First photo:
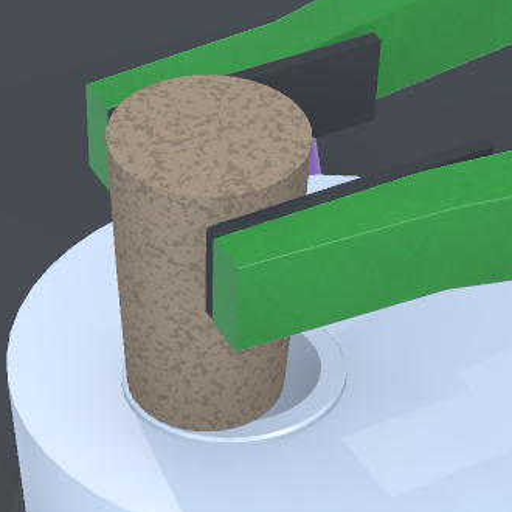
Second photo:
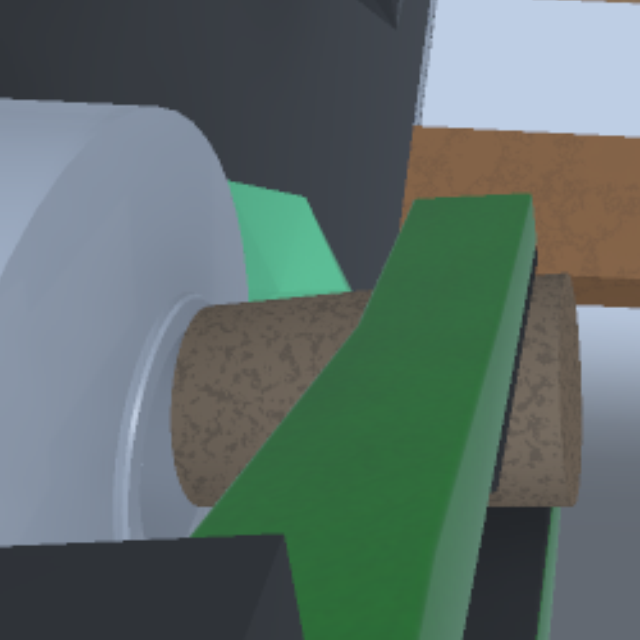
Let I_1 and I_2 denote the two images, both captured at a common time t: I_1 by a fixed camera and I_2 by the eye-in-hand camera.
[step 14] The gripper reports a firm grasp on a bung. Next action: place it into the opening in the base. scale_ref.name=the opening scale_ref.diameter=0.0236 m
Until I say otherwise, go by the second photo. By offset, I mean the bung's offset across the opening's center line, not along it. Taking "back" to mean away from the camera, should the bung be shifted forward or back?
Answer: forward
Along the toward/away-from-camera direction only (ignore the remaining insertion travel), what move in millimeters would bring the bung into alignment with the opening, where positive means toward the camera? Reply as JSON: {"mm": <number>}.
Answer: {"mm": 3.1}
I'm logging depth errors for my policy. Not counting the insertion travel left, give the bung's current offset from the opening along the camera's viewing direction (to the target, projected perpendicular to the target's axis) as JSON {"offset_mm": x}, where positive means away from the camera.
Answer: {"offset_mm": 3.1}
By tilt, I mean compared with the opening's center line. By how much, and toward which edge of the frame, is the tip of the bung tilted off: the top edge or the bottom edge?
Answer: 5° toward the bottom edge
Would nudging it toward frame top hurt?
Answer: Yes
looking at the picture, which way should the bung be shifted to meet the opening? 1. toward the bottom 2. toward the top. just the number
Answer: 1
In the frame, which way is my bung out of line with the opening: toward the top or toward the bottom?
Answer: top
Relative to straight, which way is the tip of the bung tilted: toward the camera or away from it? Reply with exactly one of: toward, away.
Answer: away
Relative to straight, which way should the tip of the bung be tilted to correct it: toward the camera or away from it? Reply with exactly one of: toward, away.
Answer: toward
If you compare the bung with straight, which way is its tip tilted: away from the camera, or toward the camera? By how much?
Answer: Away from the camera, 4 degrees
